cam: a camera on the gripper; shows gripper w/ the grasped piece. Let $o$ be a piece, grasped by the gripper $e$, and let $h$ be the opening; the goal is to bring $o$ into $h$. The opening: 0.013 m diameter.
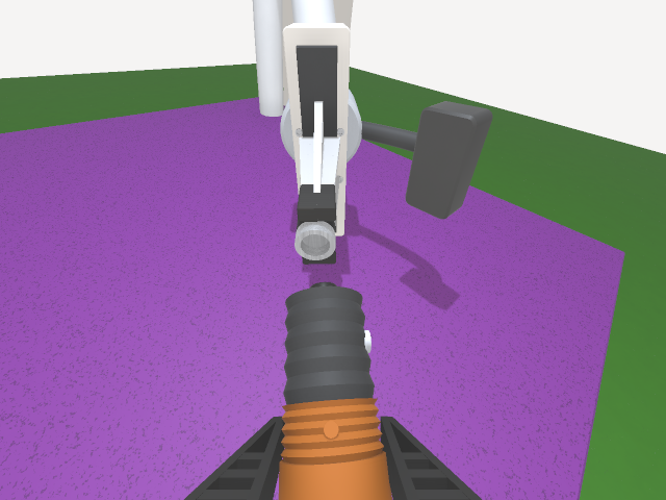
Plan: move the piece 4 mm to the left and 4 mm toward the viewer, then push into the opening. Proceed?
Not yet. Tilt the piece's rear end 3.7° to the left and 14.9° toward the viewer, pivoting on its tip. Then make that move, and guide it straight in.

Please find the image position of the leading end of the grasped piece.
(323, 287)

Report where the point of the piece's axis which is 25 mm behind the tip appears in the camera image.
(327, 353)

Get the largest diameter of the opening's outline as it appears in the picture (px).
29

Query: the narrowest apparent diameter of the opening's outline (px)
21

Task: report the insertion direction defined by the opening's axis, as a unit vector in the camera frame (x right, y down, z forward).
[-0.02, -0.69, 0.73]

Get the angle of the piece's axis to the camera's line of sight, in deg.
66.3

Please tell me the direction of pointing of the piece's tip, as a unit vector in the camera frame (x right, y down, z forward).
[-0.07, -0.85, 0.52]

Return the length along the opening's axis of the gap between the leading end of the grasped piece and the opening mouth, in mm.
20

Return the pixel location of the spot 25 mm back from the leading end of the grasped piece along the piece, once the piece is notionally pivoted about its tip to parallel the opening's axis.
(323, 346)

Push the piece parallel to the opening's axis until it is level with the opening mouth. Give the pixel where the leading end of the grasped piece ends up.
(323, 253)

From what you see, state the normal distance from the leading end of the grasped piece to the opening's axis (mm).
6
